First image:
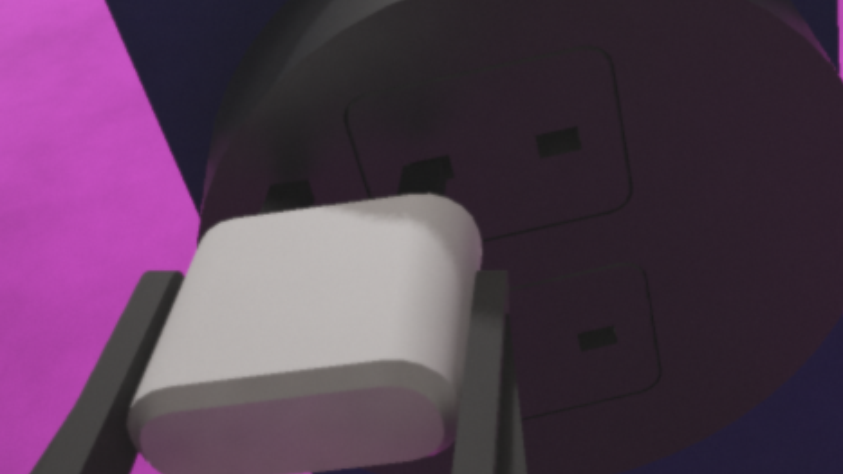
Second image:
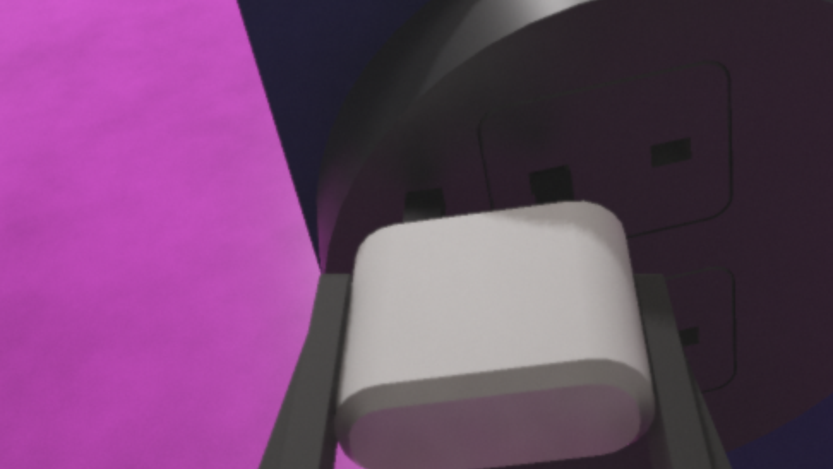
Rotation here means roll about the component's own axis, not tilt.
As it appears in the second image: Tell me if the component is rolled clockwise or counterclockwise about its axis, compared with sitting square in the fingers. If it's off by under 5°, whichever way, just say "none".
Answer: Counterclockwise

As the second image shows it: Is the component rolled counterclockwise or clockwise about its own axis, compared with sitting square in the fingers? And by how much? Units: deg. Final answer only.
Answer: Counterclockwise, 9.5°
